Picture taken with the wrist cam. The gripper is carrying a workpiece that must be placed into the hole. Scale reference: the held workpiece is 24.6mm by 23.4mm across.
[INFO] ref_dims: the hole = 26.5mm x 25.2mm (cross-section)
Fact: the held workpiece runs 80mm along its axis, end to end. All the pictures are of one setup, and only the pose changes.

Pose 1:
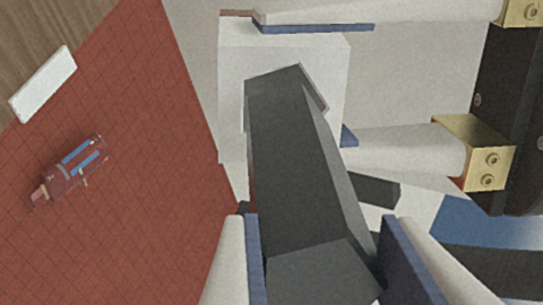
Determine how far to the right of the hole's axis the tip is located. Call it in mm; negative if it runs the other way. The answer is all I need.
0
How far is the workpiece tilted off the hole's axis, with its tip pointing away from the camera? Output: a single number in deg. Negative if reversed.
0

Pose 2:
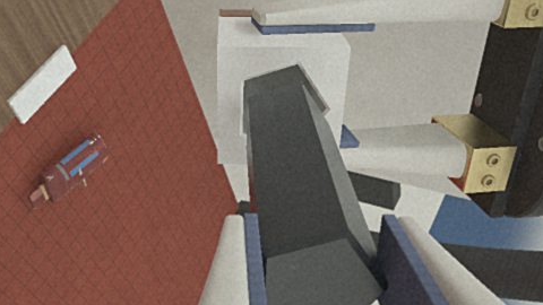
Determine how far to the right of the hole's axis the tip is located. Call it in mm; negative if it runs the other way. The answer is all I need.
0
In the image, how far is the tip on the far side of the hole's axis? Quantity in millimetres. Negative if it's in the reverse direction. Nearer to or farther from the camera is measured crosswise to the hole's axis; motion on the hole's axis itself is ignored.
0
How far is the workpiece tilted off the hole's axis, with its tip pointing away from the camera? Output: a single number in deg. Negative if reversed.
0

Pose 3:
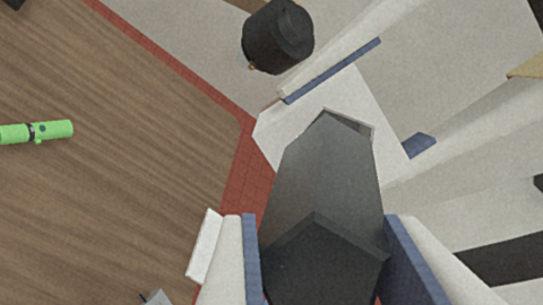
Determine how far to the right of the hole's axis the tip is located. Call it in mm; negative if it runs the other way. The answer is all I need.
-2
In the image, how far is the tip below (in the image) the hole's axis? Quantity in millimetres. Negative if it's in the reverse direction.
-3
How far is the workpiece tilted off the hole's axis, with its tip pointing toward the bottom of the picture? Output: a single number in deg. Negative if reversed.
-1
